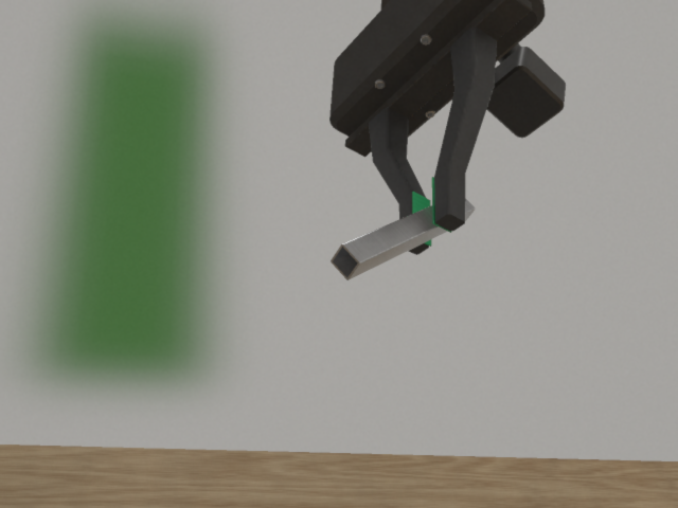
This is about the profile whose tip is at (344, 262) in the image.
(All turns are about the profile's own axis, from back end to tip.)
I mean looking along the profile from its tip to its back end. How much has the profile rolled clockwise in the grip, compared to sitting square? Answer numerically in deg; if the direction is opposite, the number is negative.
-15
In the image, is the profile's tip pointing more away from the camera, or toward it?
toward
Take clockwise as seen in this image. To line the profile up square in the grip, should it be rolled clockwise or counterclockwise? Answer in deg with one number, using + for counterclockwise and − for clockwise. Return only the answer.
-15
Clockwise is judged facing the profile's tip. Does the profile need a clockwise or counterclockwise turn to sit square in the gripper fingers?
clockwise
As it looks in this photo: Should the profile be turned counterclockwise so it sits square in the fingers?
no
